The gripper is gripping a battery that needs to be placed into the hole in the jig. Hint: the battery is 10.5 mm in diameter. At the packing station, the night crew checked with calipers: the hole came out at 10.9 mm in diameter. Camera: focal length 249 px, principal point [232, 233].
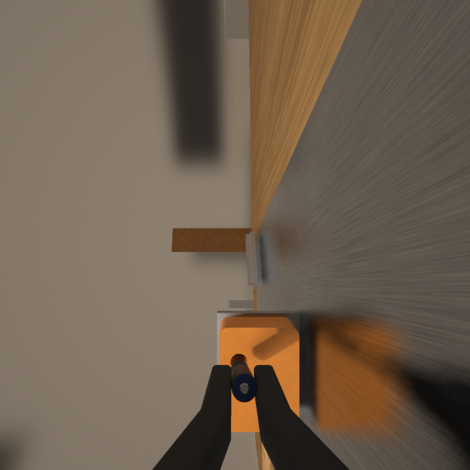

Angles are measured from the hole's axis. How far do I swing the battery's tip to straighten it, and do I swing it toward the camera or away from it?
21°, toward the camera

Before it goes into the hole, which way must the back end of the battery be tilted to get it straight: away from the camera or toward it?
The back end must be tilted 21° away from the camera.

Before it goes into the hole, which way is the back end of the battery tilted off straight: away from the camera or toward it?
The back end is tilted 21° toward the camera.

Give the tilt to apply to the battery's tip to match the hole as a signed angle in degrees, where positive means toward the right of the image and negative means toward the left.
+2°

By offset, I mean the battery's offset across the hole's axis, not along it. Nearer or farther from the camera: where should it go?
farther
